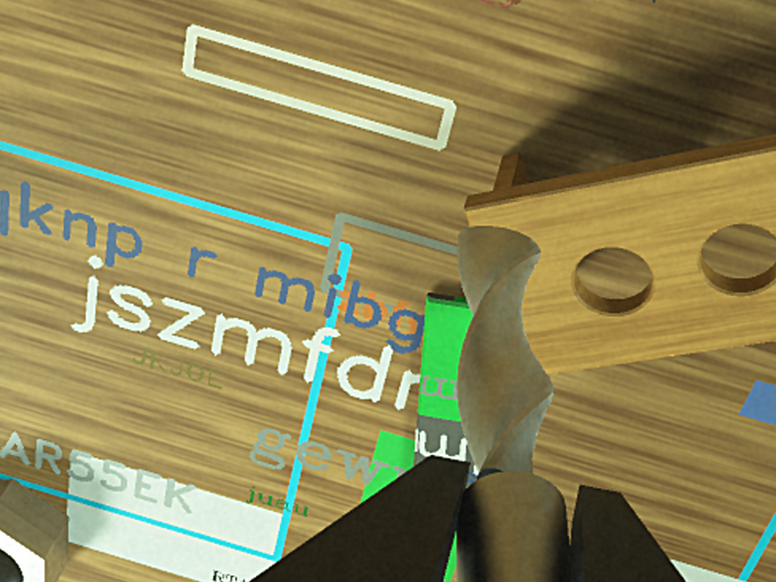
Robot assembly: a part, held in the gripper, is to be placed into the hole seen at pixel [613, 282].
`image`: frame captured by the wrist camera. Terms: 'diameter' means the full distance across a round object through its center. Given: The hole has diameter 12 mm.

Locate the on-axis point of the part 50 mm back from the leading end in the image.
x=510, y=497

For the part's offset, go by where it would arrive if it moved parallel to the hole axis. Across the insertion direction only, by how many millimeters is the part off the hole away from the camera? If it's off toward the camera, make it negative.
-12 mm

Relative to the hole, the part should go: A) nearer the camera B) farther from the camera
B

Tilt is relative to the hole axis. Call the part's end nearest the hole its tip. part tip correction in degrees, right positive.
9.3

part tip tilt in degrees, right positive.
-9.3

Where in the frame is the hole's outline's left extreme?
x=573, y=275

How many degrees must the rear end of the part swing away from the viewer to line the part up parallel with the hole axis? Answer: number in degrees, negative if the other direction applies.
-0.6

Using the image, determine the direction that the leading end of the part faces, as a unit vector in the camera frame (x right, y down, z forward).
[0.02, -0.59, 0.81]

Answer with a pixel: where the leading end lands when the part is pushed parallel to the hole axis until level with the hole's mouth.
x=510, y=197

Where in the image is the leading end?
x=498, y=242

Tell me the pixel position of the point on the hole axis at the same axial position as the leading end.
x=607, y=331

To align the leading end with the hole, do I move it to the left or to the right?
Right
